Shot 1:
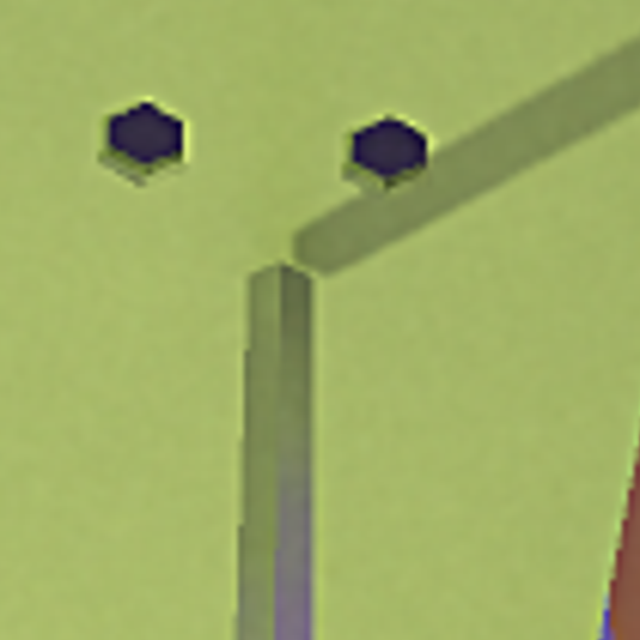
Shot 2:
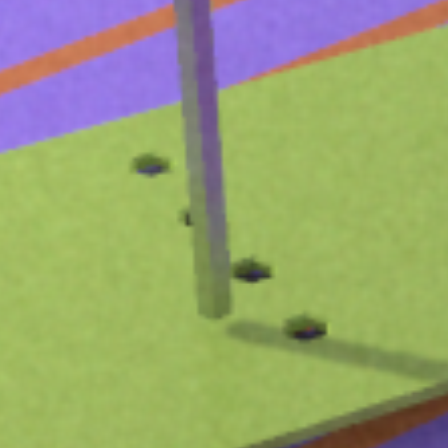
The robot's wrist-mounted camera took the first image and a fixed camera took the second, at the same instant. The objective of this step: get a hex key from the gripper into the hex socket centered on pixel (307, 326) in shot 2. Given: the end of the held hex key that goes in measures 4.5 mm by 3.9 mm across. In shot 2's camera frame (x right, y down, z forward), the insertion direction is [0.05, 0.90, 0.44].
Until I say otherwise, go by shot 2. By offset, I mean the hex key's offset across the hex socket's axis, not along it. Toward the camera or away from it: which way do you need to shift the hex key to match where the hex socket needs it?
Toward
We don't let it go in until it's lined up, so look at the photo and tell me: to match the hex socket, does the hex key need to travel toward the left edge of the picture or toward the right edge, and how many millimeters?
Toward the right edge, 10 mm
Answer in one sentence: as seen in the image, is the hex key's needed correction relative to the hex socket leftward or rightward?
Its needed correction is rightward.
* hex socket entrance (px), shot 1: x=389, y=157
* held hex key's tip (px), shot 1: x=280, y=289
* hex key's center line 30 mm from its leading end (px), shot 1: x=274, y=615
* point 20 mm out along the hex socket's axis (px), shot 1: x=401, y=355
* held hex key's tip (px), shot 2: x=215, y=311
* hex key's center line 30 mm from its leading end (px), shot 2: x=198, y=78
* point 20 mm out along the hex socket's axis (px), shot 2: x=296, y=173
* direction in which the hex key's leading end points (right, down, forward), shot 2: [0.04, 0.90, 0.43]
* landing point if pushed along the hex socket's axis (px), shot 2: x=216, y=324
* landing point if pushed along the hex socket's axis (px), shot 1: x=280, y=273
